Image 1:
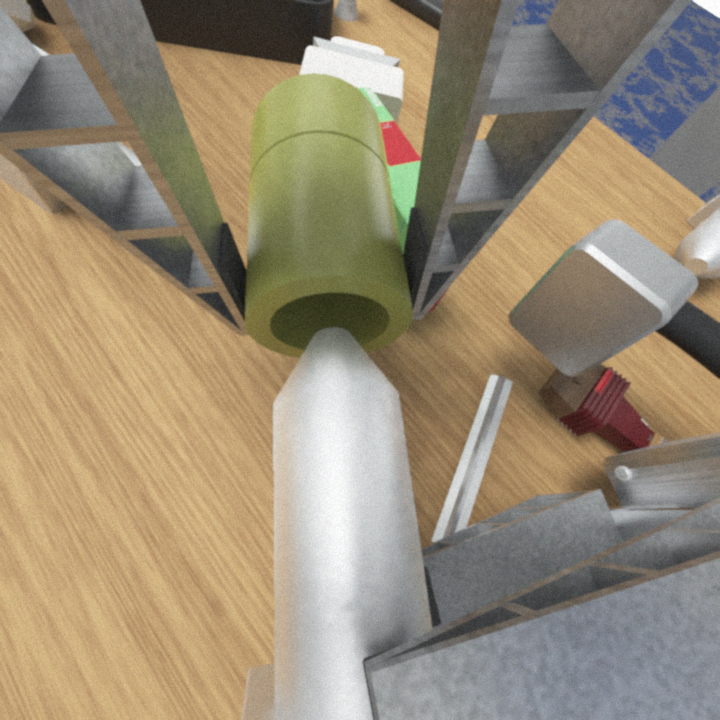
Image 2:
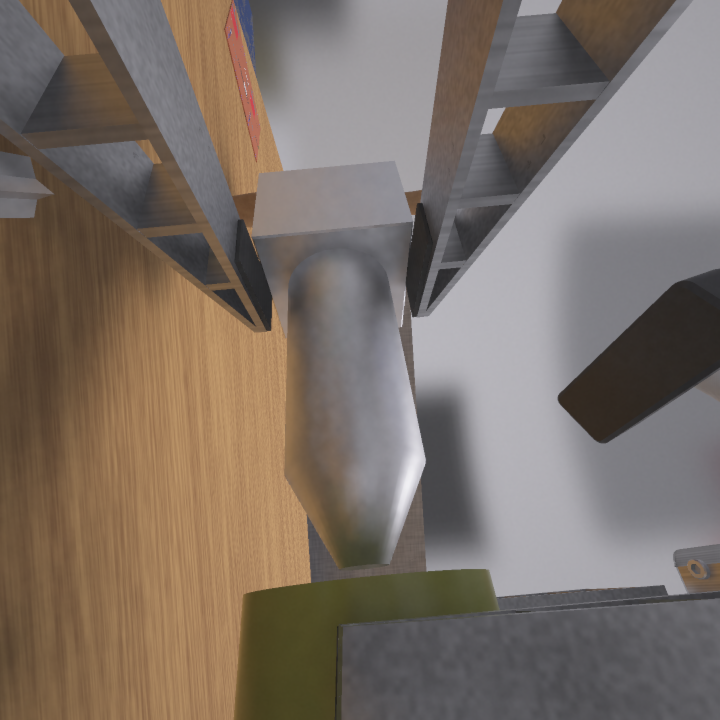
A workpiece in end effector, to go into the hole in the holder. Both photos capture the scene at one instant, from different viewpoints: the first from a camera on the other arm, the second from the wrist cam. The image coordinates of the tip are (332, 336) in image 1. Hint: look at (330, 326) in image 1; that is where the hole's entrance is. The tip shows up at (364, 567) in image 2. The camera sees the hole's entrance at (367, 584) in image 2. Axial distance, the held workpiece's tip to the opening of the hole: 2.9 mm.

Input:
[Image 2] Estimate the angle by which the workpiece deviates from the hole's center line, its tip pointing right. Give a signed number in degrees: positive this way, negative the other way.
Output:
0
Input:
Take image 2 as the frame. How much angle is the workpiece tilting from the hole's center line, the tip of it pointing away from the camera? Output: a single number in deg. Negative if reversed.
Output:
0
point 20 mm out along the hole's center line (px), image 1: (335, 394)
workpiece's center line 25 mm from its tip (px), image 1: (338, 424)
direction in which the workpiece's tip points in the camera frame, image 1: [-0.09, -0.92, 0.37]
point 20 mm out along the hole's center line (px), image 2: (357, 480)
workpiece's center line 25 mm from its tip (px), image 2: (353, 446)
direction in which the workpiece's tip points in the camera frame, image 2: [0.09, 0.83, -0.56]
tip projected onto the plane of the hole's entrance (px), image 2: (365, 584)
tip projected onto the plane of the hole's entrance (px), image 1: (331, 326)
